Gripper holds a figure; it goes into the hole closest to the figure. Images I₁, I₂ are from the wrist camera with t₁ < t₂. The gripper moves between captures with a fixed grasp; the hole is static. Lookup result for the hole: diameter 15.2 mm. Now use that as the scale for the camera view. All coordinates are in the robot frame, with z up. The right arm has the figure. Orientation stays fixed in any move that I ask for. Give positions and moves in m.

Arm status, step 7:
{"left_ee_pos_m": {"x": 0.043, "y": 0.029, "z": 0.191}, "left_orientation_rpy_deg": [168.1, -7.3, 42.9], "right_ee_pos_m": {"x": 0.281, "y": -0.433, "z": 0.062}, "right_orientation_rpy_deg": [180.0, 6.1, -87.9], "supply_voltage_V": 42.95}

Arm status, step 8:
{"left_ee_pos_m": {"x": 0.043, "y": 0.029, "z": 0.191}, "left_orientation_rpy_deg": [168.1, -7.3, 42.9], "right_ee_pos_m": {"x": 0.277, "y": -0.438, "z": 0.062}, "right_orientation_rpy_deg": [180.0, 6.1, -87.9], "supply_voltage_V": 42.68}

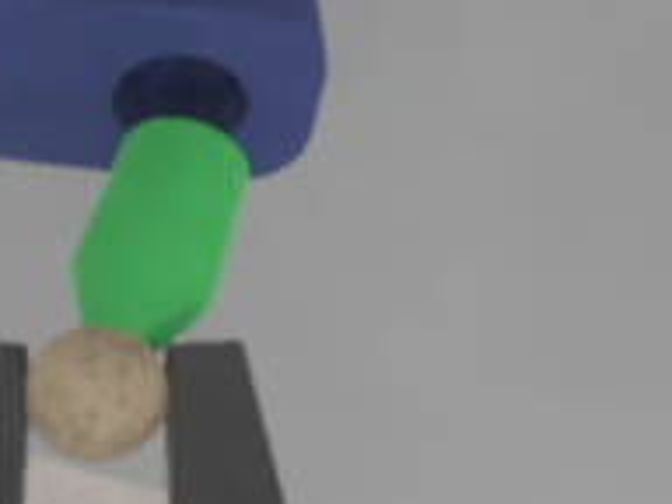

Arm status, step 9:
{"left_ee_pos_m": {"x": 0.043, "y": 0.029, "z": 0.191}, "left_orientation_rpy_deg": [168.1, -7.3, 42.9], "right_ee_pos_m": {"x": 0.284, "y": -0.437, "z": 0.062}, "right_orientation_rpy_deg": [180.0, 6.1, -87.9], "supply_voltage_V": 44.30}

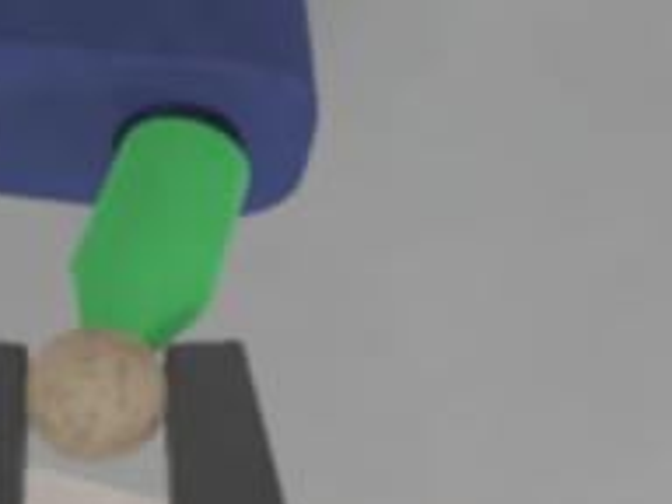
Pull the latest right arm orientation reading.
[180.0, 6.1, -87.9]
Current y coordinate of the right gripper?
-0.437 m
